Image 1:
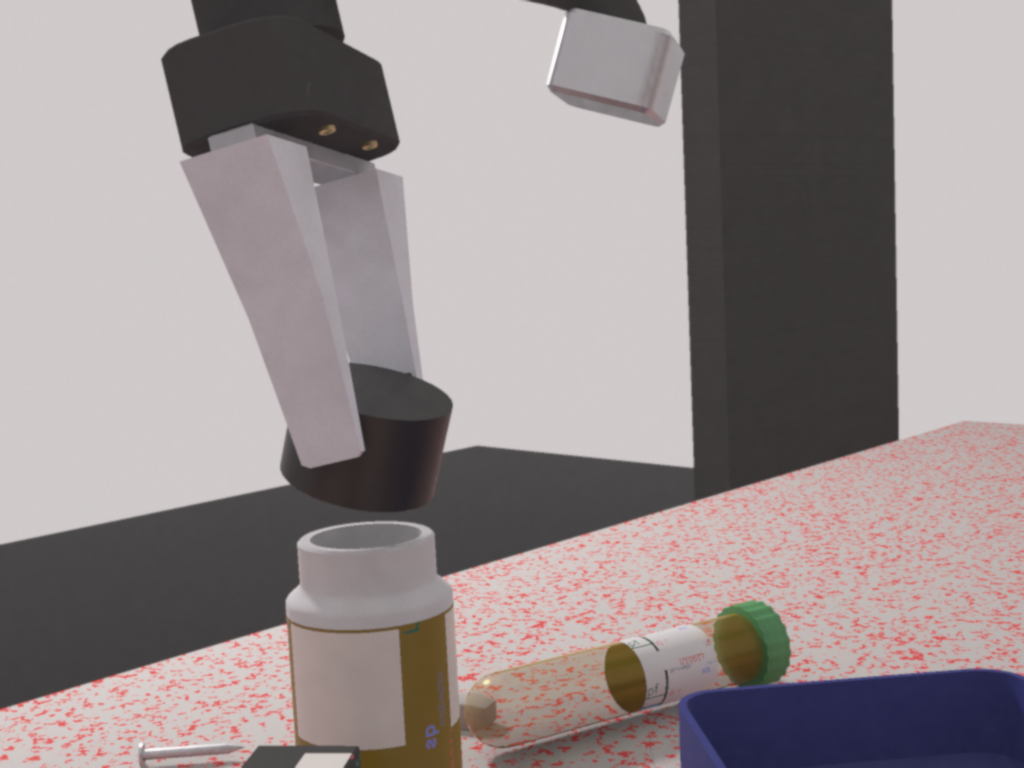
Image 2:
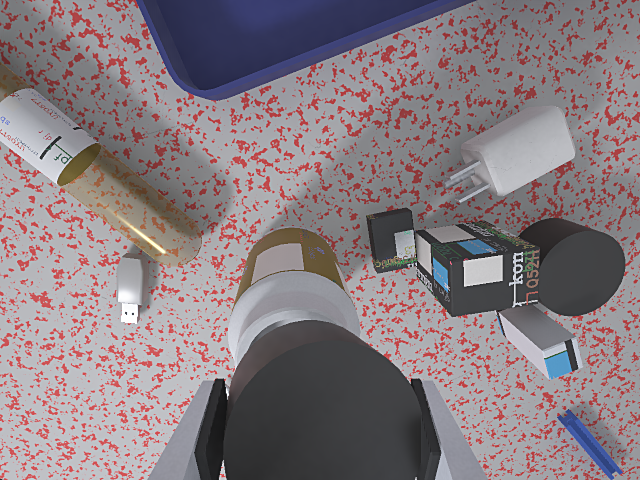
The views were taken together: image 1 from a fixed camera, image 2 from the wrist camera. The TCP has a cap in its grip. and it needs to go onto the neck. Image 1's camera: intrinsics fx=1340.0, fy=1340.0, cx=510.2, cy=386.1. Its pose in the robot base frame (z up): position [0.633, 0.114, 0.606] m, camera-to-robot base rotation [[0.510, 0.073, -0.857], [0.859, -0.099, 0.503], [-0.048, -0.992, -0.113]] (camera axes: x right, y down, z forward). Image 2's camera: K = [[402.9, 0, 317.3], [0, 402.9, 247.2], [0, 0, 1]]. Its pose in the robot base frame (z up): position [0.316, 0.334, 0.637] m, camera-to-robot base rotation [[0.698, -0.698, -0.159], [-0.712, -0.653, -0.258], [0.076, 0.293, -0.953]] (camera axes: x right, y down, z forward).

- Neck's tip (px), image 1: [366, 535]
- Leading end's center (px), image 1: [357, 479]
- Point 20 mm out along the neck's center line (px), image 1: [362, 471]
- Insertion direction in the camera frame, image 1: [0.05, 0.99, 0.11]
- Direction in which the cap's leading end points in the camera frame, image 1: [-0.22, 0.93, 0.29]
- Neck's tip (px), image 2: [296, 363]
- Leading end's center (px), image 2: [308, 398]
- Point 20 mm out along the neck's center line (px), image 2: [297, 401]
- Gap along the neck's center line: 18 mm
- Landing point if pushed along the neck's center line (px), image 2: [305, 363]
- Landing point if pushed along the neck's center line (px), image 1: [361, 538]
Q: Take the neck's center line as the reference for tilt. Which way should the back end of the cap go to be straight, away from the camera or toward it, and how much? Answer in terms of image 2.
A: Away from the camera, 17 degrees.
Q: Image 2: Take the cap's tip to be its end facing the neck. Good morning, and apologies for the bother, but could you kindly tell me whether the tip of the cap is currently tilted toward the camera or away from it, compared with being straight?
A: Away
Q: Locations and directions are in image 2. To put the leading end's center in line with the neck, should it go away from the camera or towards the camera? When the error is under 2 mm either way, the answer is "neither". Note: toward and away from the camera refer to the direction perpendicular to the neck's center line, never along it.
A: neither
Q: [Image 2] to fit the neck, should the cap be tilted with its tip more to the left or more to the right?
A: right
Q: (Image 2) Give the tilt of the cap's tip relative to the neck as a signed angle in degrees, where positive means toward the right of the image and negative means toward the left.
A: -7°
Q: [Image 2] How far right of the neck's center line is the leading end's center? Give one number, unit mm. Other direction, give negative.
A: 3
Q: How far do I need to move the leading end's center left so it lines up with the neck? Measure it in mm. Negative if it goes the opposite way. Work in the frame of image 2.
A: 3
